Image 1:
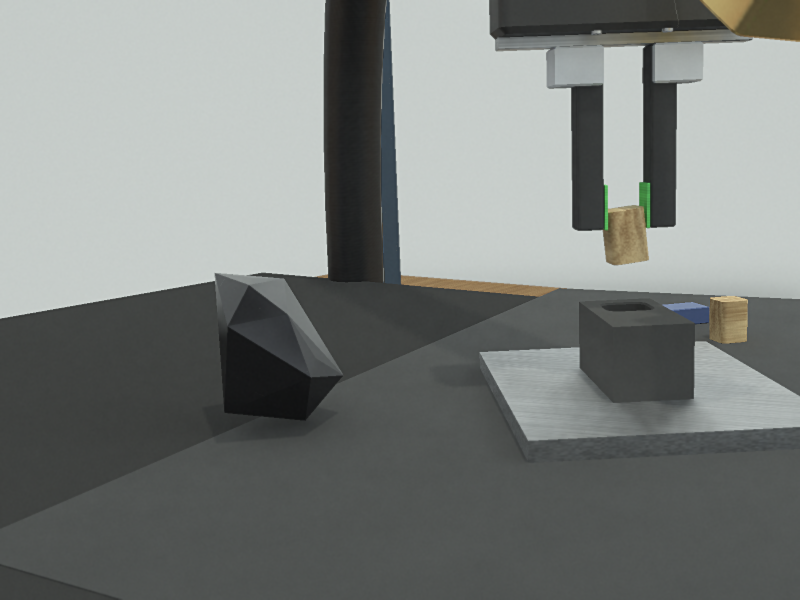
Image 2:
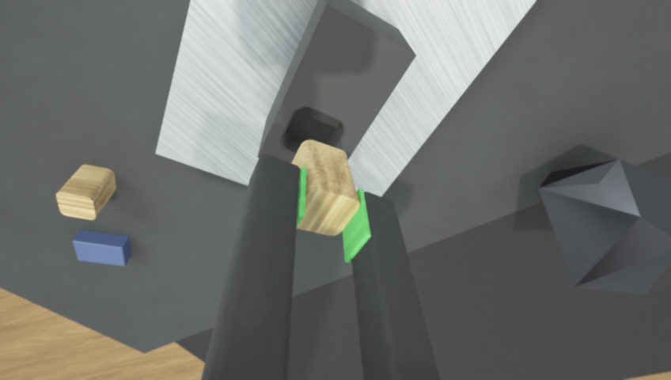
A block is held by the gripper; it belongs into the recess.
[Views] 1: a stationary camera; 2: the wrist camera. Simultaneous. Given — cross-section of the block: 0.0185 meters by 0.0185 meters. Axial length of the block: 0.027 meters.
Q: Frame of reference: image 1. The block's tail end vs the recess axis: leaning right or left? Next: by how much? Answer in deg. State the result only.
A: left, 6.0 degrees

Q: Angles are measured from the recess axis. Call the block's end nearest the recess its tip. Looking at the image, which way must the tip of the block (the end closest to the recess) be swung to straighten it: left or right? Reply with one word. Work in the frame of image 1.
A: left

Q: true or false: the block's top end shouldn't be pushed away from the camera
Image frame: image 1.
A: false

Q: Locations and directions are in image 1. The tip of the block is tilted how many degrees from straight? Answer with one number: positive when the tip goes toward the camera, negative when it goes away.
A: -1.6°

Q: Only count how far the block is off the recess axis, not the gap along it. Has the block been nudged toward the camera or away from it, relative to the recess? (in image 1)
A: Toward it
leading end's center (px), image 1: [627, 260]
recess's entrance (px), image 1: [626, 306]
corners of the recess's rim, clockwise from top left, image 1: [598, 303], [642, 301], [656, 309], [610, 311]
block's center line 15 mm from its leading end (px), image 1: [624, 231]
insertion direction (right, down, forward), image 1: [0.04, 0.99, 0.17]
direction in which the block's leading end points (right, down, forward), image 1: [0.15, 0.97, 0.17]
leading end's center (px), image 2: [317, 163]
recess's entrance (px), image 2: [312, 136]
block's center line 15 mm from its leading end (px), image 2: [321, 190]
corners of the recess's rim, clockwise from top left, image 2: [299, 103], [348, 126], [324, 165], [278, 147]
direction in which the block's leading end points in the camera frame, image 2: [-0.14, -0.67, 0.73]
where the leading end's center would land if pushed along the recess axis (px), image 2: [317, 131]
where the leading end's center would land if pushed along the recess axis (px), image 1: [627, 307]
